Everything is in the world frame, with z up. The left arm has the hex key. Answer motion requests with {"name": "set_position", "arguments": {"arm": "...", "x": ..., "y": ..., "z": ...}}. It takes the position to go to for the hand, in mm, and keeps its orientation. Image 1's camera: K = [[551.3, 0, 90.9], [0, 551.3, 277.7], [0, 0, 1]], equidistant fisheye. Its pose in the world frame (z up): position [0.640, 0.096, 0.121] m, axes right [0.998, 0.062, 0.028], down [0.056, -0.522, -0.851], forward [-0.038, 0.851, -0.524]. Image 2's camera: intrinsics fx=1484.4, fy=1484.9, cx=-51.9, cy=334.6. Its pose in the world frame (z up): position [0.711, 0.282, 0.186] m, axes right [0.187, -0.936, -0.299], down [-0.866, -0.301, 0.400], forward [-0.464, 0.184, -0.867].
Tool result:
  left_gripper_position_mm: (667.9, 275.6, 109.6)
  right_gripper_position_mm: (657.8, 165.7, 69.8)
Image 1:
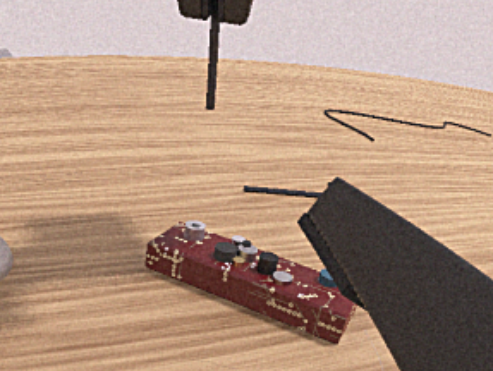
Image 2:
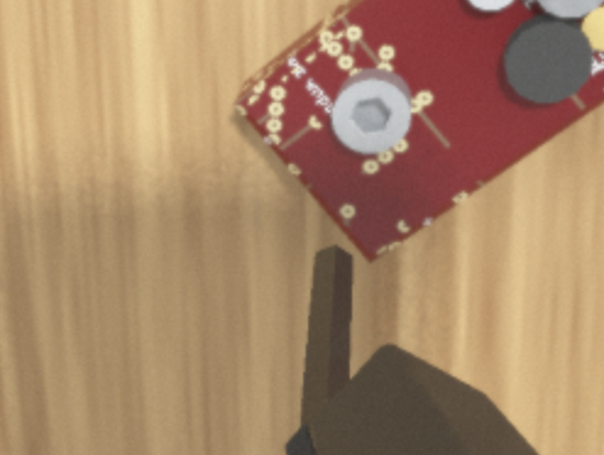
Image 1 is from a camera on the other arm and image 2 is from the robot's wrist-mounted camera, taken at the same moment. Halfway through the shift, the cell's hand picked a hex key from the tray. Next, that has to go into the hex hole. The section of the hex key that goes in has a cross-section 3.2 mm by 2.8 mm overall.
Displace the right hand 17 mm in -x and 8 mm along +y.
{"name": "set_position", "arguments": {"arm": "right", "x": 640.8, "y": 173.7, "z": 69.8}}
